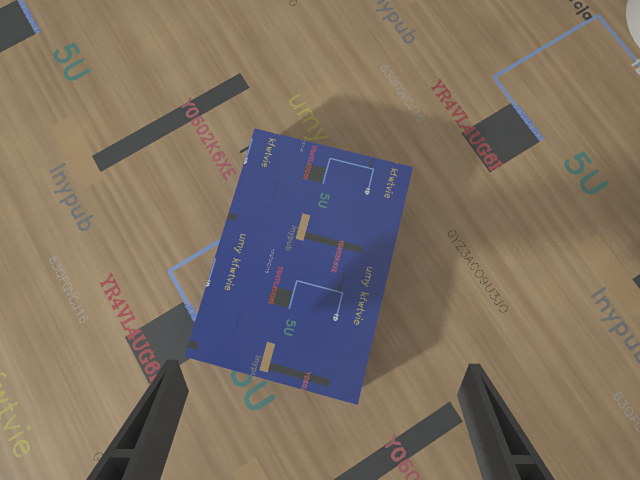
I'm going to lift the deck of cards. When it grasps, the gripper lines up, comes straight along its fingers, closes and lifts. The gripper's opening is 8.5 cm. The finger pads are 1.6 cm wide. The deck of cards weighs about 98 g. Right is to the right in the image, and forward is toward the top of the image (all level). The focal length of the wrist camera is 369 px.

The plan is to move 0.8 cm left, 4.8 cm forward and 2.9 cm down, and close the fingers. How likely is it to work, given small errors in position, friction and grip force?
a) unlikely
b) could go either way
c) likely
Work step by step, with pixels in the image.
Open fingertips: (198, 238) and (409, 240)
Their height above the table: 1.7 cm
Way in: clear.
The fingers overlap it by 1.1 cm from their tips.
Width at the pads: 7.3 cm
Once gripped, the pads press on it about 20° from head-on.
Weight: about 98 g
Center of mass: (304, 260)
The pads can hold that.
Answer: c

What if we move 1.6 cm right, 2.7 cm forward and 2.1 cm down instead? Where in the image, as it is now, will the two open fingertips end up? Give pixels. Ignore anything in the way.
(252, 289) and (481, 292)
